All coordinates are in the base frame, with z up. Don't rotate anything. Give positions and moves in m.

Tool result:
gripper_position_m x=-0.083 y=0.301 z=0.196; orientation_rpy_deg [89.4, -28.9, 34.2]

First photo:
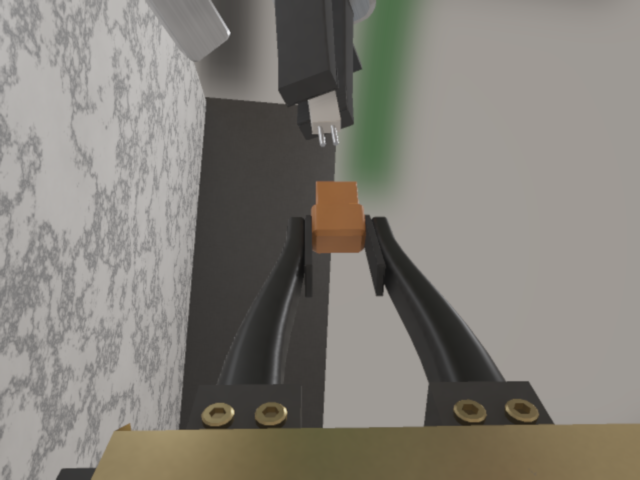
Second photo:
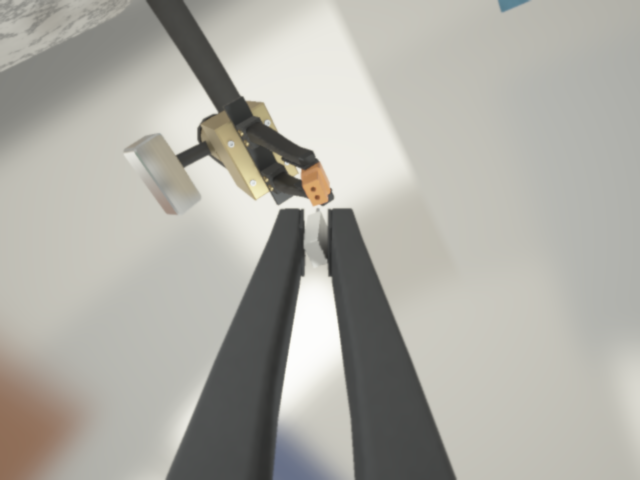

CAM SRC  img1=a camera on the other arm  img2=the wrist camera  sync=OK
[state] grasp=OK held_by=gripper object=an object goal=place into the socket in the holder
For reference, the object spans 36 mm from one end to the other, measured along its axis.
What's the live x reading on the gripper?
-0.083

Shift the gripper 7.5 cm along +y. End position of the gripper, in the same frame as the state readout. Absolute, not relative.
x=-0.083 y=0.376 z=0.196
